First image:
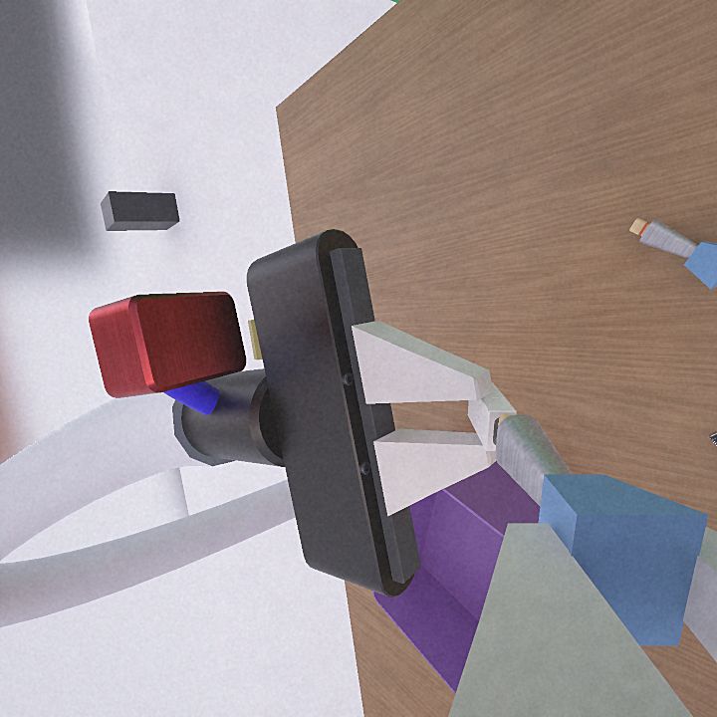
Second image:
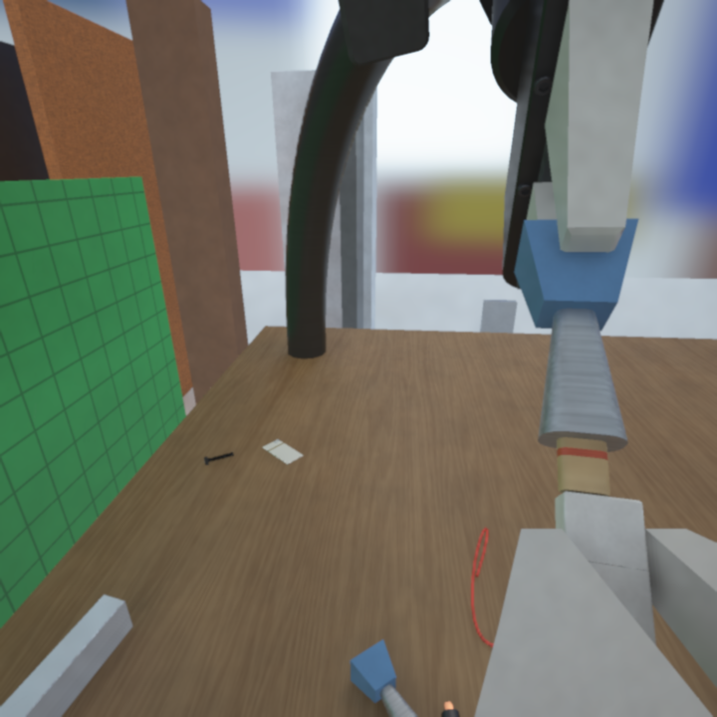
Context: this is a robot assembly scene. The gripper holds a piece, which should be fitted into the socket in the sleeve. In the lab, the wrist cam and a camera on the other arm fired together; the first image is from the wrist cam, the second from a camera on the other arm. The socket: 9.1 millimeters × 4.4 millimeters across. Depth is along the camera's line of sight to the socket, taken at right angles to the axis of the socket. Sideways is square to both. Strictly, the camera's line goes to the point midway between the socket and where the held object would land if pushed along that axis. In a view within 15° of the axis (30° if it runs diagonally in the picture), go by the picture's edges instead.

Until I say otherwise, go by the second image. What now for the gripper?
Swing the piece's back end 2.8 degrees nearer to the camera, pivoting on its tip. Shift the piece 0.20 cm to the right. Then guide it straight in.
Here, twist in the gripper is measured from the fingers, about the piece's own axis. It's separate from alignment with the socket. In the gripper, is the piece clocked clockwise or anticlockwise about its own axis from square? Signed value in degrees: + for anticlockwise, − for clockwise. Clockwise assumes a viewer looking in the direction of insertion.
0.0
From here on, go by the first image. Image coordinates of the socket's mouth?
[501, 431]
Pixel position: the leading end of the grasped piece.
[505, 427]
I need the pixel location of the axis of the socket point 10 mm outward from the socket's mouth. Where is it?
[511, 447]
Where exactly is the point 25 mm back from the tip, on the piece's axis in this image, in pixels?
[539, 470]
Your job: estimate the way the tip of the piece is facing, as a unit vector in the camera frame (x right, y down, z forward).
[0.00, -0.25, 0.97]
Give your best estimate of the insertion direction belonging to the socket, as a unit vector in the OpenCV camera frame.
[0.05, -0.25, 0.97]
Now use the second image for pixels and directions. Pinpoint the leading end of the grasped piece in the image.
[583, 493]
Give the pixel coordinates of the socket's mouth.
[595, 498]
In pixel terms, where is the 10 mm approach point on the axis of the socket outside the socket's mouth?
[592, 445]
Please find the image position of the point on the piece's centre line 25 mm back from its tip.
[577, 374]
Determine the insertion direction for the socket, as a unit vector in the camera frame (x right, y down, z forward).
[-0.15, 0.91, -0.39]
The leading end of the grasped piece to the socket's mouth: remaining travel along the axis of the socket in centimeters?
0.07 cm
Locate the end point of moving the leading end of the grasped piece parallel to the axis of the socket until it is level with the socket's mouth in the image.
[584, 497]
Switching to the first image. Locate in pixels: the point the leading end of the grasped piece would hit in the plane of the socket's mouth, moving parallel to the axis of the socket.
[504, 426]
